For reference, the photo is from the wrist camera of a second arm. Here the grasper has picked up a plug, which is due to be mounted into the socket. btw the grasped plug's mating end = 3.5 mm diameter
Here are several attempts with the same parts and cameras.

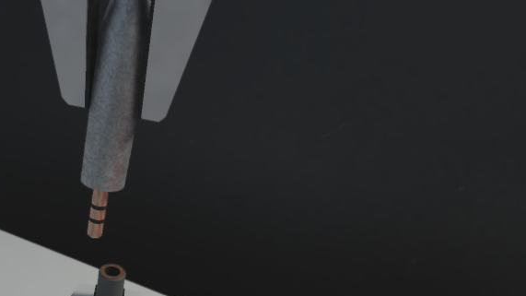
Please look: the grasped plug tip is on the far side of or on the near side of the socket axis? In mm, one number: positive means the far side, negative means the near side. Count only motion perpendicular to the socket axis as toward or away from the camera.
-2.6
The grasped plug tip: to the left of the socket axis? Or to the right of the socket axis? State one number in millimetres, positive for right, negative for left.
-5.6
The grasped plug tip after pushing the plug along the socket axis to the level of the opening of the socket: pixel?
[90, 274]

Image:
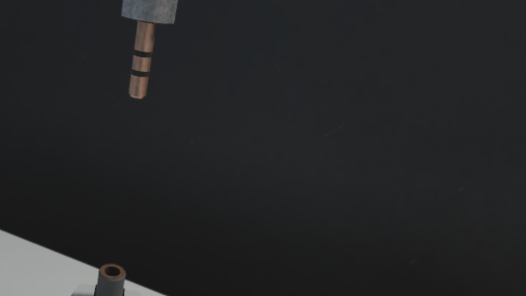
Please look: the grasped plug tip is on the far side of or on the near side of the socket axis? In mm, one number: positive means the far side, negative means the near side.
0.0
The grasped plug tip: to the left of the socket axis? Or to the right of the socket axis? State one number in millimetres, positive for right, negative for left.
0.0
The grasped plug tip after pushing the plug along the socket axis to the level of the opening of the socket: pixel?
[112, 271]

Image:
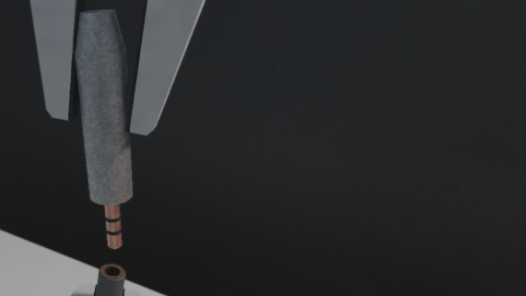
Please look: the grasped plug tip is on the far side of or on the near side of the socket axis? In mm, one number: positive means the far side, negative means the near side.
-1.0
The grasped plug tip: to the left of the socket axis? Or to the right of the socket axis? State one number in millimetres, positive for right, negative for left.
-0.2
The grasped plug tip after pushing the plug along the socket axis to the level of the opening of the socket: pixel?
[111, 273]
